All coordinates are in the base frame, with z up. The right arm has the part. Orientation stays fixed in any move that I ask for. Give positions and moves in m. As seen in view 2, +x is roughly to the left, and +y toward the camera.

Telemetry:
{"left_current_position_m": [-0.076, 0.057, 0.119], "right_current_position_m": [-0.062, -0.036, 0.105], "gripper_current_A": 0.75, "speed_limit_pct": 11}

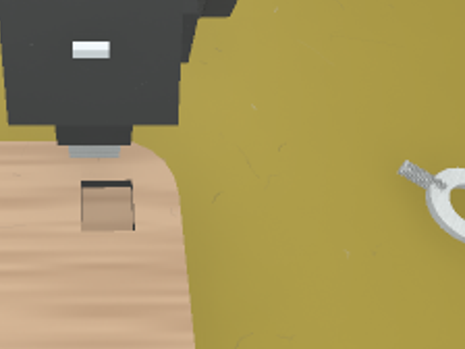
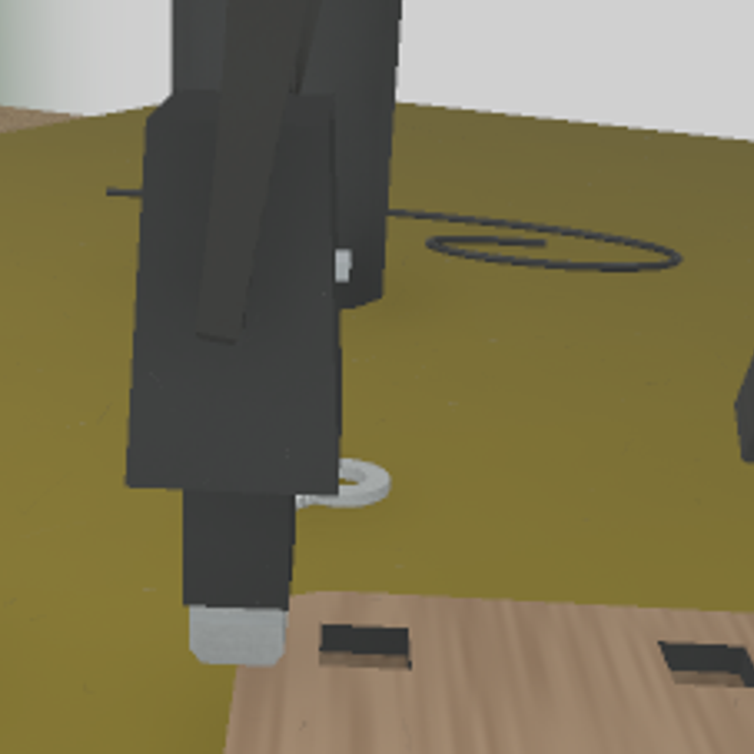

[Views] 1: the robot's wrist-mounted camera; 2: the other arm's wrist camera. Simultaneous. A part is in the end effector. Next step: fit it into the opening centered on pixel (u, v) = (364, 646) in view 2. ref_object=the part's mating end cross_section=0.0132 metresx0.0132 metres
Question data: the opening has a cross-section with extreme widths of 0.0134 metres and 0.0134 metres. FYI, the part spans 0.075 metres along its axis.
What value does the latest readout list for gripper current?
0.75 A

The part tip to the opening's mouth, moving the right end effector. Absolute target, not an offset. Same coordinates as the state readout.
[-0.080, -0.039, 0.105]

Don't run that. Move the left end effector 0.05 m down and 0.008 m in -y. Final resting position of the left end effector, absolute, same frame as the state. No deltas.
[-0.076, 0.049, 0.069]
